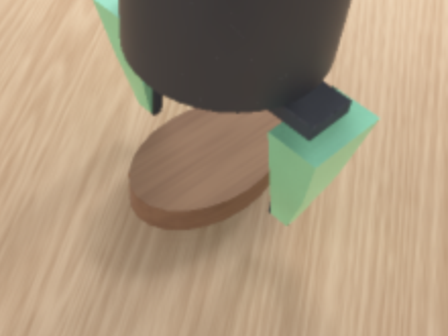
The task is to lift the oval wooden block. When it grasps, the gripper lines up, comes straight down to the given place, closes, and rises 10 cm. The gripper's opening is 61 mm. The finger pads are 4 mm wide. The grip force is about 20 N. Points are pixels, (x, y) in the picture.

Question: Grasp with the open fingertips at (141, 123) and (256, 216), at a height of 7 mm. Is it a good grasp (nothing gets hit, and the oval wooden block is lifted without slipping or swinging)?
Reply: Yes.
